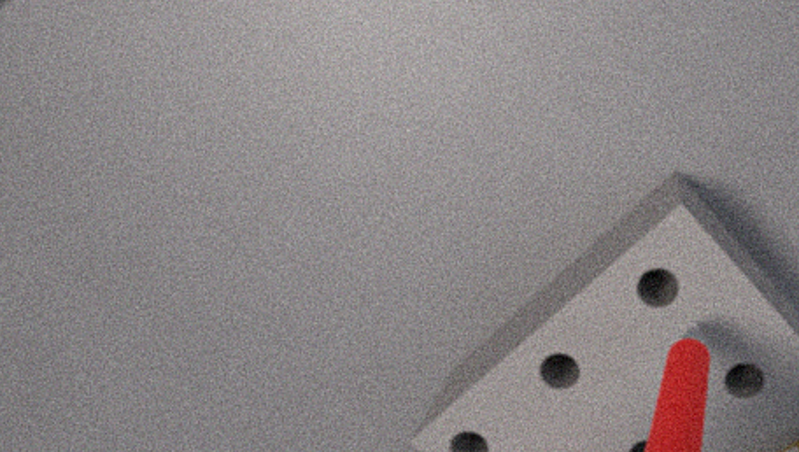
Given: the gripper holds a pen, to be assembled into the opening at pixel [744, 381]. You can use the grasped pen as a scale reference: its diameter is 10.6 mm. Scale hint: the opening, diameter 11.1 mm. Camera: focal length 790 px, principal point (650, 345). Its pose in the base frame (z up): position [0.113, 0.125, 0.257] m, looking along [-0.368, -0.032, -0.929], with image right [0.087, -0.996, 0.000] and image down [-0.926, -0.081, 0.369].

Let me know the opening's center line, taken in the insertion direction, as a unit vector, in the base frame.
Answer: [0.00, 0.00, -1.00]

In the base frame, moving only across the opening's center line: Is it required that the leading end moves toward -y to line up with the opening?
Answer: Yes

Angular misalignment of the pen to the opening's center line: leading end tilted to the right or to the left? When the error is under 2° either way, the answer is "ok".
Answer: Right

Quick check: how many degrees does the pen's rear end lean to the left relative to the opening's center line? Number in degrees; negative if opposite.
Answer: +6

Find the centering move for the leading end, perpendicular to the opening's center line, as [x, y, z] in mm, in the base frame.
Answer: [-16.5, -16.1, 0.0]

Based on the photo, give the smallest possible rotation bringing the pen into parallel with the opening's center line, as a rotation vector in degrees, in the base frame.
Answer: [6, 1, 0]

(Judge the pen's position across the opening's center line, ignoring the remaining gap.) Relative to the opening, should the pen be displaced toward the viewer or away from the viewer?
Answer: Away from the viewer

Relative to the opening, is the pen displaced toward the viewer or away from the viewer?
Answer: Toward the viewer

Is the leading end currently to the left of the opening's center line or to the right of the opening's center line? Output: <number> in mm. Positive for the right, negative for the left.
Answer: -10.2
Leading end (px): (694, 323)
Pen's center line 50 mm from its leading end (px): (681, 403)
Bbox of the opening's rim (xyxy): [724, 363, 764, 399]
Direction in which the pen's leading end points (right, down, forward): [0.11, -0.37, 0.92]
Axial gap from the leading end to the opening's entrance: 0.8 mm
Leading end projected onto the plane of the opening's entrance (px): (694, 322)
